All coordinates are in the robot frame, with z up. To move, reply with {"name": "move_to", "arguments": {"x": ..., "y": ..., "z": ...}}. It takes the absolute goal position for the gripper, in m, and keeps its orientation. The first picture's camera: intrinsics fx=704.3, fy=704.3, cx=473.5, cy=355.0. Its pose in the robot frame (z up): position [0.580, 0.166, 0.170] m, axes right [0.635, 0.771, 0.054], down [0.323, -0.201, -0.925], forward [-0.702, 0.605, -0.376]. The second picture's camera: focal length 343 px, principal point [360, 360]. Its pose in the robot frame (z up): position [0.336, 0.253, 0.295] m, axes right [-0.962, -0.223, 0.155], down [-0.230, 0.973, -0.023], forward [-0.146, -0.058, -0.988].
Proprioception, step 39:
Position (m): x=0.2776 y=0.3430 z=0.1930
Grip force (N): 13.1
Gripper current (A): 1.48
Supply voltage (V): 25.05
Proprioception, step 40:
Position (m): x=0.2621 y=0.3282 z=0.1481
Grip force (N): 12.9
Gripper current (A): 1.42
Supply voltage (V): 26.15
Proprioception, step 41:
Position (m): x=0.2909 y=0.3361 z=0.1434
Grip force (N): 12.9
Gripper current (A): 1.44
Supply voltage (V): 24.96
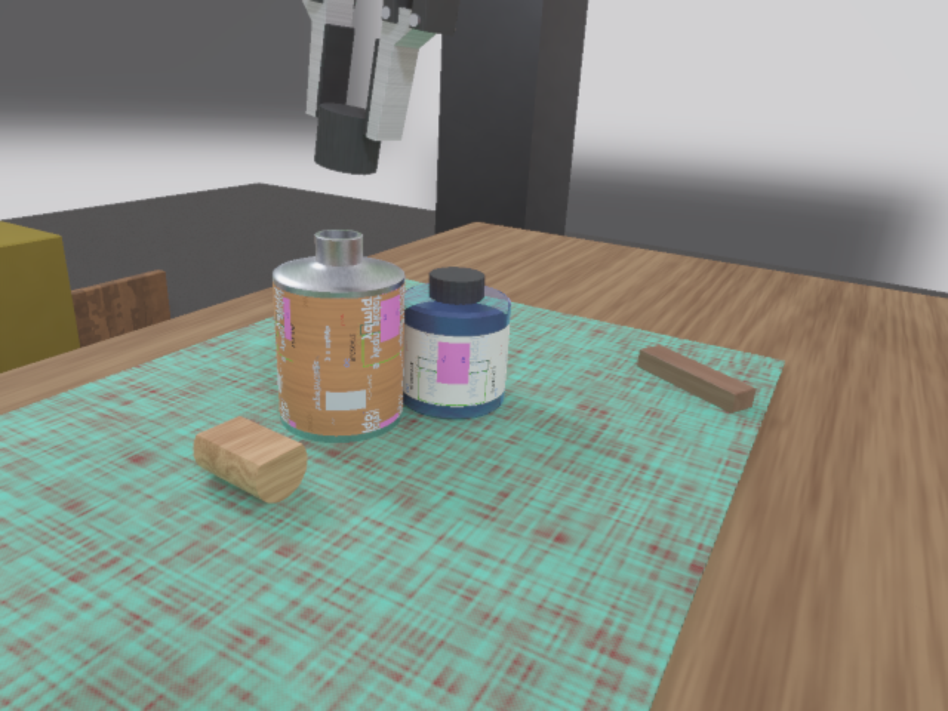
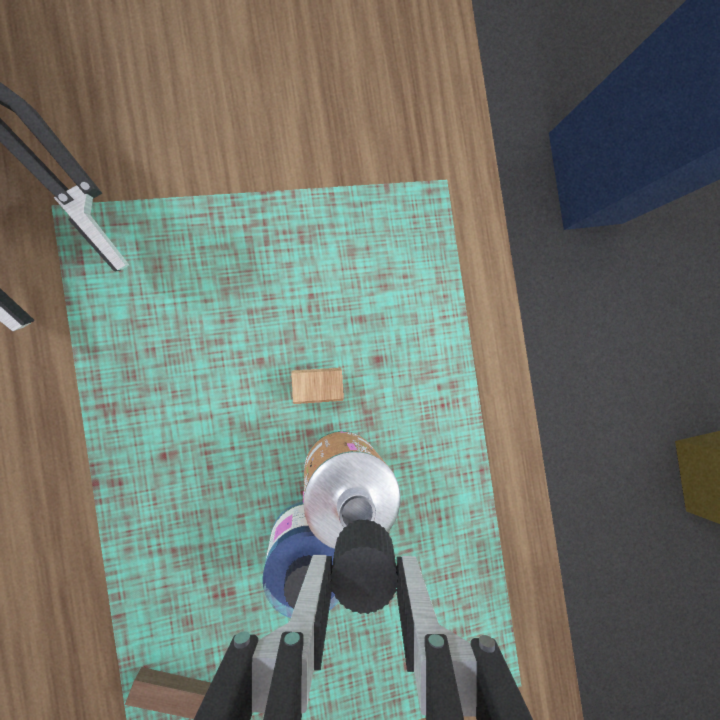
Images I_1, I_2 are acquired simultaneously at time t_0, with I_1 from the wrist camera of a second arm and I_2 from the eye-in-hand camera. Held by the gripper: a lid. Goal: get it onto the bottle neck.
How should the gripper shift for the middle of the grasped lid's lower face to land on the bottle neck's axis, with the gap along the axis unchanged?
{"name": "move_to", "arguments": {"x": 0.2904, "y": 0.3322, "z": 0.1434}}

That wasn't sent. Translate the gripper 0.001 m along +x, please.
{"name": "move_to", "arguments": {"x": 0.2919, "y": 0.3361, "z": 0.1434}}

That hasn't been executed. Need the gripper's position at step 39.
x=0.2776 y=0.3430 z=0.1930
